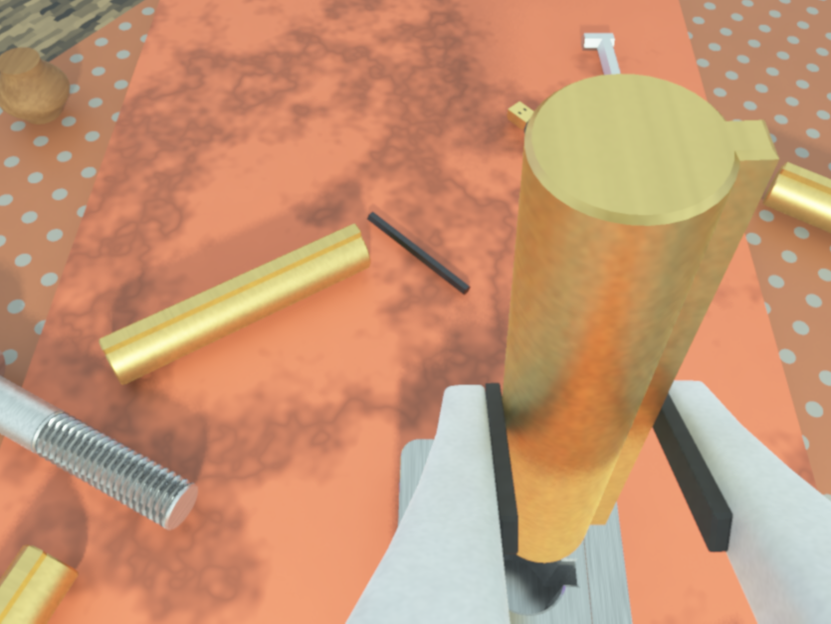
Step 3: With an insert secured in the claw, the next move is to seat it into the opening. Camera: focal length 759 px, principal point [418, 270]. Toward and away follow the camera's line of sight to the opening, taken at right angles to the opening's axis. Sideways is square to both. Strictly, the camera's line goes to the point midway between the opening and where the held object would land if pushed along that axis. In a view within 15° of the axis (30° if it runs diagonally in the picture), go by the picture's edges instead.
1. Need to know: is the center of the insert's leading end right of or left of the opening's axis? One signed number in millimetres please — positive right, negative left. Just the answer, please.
-3.4
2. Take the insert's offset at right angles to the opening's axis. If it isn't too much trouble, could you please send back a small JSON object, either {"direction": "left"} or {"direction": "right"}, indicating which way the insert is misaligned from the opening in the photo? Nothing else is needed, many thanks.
{"direction": "left"}
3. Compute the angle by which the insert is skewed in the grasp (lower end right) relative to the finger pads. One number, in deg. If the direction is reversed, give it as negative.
0.0
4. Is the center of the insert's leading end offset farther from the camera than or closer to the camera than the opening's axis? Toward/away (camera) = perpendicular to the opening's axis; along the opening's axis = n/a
closer
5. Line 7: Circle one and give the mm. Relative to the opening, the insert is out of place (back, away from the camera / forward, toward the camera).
Forward, toward the camera, 3.1 mm
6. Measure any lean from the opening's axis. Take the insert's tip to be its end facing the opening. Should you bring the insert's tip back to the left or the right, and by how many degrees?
The left, 4.5°
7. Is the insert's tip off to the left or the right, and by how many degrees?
The right, 4.5°
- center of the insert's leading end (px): [539, 514]
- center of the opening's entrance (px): [525, 571]
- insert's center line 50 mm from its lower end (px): [567, 402]
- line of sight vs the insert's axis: 18.8°
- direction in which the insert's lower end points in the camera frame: [0.05, 0.58, 0.81]
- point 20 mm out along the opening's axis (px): [538, 549]
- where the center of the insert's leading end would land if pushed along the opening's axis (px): [508, 574]
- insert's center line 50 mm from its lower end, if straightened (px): [597, 406]
